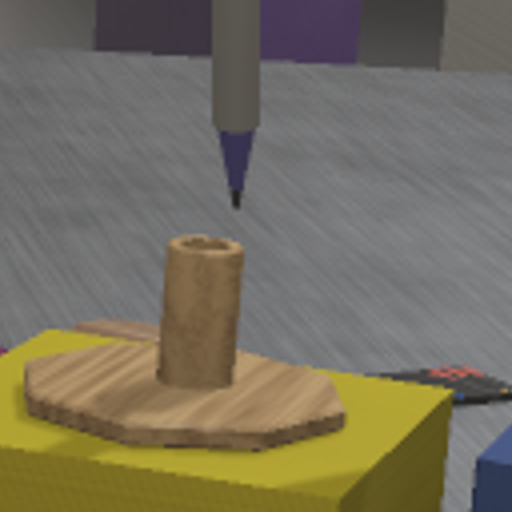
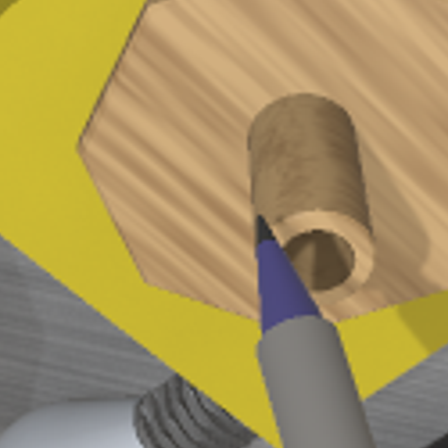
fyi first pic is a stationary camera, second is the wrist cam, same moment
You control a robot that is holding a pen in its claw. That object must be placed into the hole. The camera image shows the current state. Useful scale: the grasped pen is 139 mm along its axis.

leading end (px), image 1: (236, 209)
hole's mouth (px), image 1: (206, 244)
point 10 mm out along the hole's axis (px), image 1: (210, 189)
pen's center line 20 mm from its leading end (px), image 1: (236, 108)
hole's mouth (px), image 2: (316, 261)
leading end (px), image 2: (259, 217)
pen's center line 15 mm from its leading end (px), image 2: (292, 326)
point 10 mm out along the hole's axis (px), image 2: (323, 318)
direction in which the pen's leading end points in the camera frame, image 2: [-0.23, -0.74, 0.63]
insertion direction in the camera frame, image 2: [-0.05, -0.61, 0.79]
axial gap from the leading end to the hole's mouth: 4.6 mm
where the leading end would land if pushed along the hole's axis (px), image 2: (257, 192)
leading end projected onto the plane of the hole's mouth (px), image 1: (234, 234)
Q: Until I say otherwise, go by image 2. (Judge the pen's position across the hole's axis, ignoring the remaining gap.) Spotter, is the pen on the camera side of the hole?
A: Yes
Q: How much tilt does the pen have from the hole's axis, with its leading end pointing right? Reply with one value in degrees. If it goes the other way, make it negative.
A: -9
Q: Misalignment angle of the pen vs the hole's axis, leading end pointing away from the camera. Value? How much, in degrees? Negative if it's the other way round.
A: -12
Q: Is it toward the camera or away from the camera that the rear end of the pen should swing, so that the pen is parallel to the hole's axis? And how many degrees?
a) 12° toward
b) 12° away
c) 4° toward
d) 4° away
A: a
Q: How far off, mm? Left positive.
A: 5.7 mm
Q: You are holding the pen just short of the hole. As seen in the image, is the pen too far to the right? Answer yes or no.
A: No
